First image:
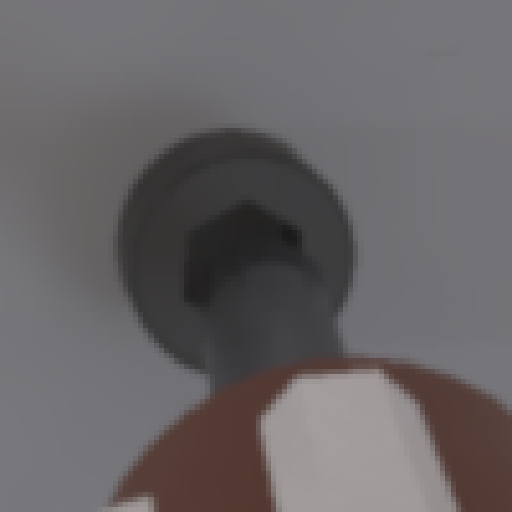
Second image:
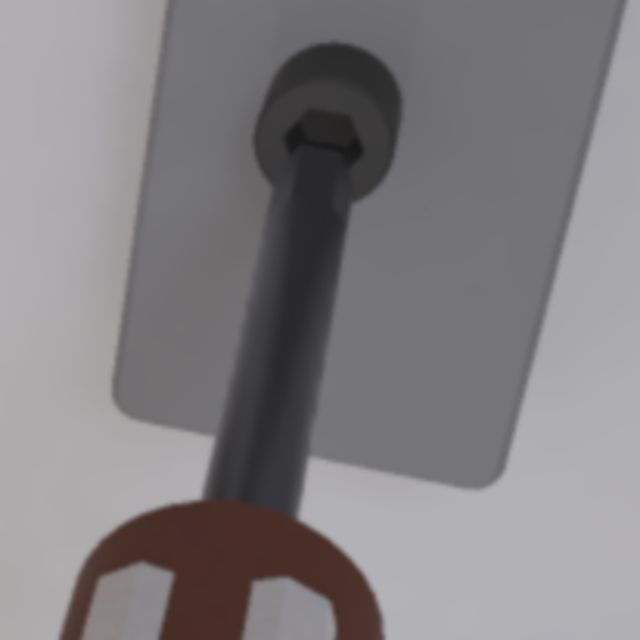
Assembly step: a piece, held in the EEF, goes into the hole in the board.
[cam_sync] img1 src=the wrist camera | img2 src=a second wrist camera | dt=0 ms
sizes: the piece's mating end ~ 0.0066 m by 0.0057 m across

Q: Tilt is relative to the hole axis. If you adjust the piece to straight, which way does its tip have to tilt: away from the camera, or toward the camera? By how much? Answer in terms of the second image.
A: Away from the camera, 4 degrees
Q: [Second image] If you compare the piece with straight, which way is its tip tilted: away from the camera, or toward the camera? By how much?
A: Toward the camera, 4 degrees
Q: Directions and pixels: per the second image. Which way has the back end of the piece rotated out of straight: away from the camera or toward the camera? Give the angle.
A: Away from the camera, 4°
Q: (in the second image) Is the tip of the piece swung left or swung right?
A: It's swung left.
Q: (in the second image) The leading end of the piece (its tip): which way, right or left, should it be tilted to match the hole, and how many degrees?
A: Right, 2°
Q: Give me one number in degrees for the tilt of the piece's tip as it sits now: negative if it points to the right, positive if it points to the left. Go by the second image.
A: +2°
